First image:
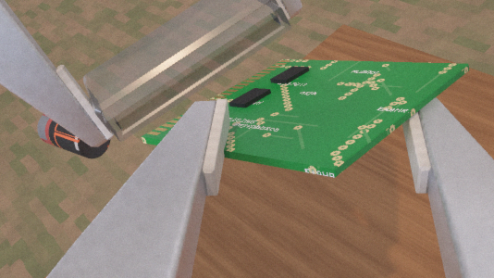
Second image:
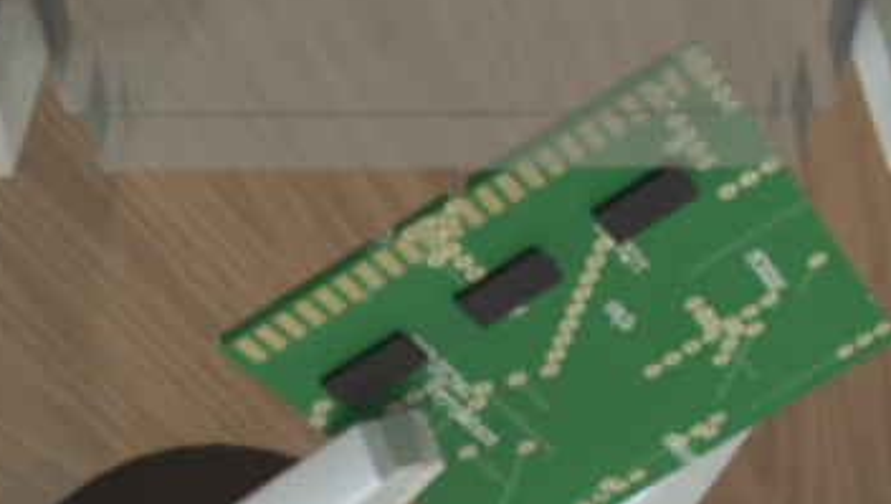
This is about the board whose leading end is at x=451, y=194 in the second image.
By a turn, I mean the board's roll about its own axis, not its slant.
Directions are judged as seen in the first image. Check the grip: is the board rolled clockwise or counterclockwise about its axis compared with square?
Counterclockwise
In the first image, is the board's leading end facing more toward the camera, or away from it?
Away
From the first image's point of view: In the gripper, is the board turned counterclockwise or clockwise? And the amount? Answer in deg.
Counterclockwise, 17°
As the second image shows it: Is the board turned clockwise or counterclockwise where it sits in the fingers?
Clockwise
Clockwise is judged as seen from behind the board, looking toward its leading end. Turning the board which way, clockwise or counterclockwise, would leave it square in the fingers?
Clockwise
